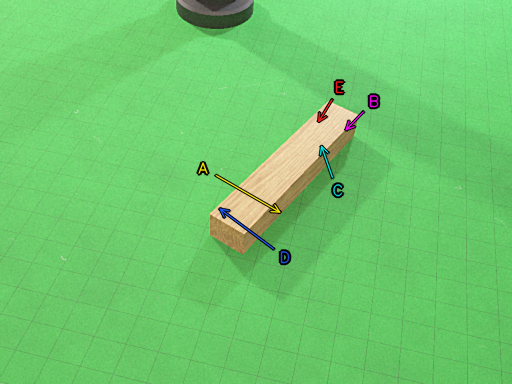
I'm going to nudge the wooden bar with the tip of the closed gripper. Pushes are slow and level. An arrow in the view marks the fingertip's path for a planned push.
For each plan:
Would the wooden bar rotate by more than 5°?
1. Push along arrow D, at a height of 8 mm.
Yes
